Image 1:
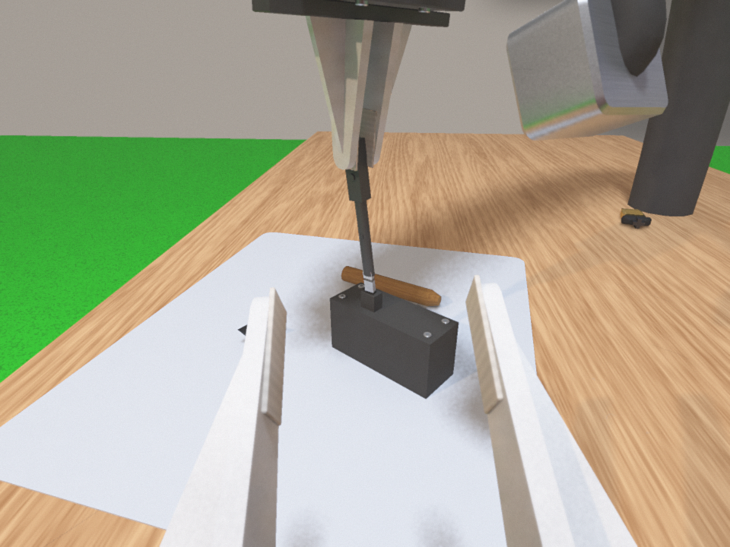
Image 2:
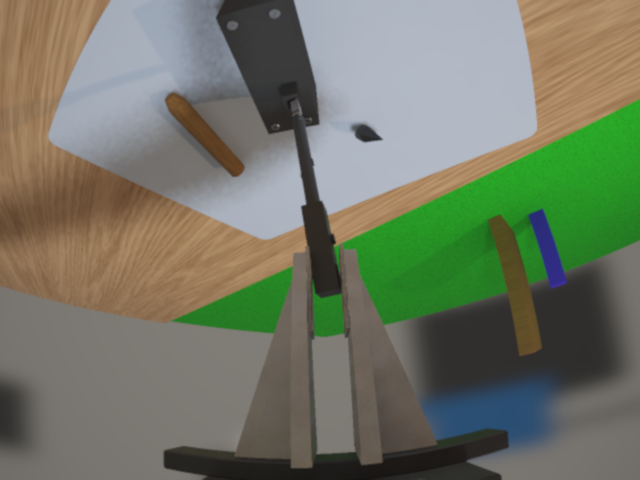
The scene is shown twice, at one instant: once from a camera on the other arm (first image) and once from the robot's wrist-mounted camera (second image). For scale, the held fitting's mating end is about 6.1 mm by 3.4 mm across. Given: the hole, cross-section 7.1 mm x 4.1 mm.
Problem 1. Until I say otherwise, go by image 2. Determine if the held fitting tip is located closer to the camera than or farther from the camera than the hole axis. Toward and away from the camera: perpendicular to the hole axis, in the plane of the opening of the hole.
closer
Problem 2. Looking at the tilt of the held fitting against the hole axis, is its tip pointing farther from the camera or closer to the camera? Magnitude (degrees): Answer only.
closer, 1.8°
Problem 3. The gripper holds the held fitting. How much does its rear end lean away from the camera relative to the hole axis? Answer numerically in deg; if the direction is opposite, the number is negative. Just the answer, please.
1.8
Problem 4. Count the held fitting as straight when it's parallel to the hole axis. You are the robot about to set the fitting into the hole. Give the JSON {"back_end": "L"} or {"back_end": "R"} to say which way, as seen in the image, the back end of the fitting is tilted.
{"back_end": "R"}
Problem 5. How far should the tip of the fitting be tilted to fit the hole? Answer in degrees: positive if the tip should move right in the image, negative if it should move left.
+6.2°
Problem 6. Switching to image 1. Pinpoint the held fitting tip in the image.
(371, 290)
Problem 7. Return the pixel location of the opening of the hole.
(371, 291)
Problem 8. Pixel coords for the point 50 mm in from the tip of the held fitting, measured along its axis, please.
(361, 208)
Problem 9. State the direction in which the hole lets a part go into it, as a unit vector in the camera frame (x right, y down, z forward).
[0.00, 0.90, 0.44]
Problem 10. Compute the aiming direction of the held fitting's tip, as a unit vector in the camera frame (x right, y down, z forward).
[0.10, 0.87, 0.47]
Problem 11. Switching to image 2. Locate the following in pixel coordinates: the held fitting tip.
(295, 104)
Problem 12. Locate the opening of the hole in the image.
(291, 104)
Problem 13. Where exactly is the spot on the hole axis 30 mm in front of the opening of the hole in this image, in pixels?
(292, 151)
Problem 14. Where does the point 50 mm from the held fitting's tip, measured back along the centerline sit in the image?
(312, 196)
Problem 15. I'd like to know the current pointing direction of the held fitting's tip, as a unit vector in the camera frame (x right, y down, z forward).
[-0.17, -0.91, 0.38]
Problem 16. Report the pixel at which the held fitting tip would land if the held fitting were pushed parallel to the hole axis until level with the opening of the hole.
(295, 101)
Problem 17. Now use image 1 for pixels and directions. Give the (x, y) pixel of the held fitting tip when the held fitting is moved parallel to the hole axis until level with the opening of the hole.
(371, 293)
